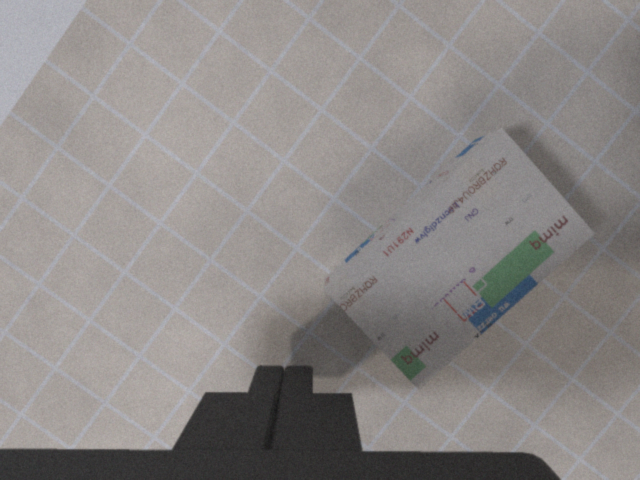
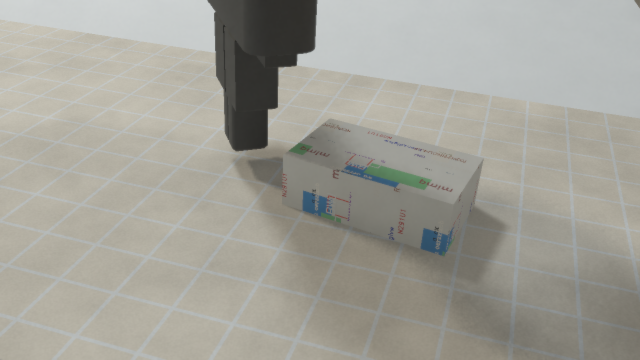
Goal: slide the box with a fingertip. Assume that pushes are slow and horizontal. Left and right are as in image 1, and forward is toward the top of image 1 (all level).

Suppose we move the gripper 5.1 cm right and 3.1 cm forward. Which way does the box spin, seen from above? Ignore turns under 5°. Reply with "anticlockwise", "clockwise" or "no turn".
anticlockwise

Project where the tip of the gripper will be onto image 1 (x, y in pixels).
(437, 295)
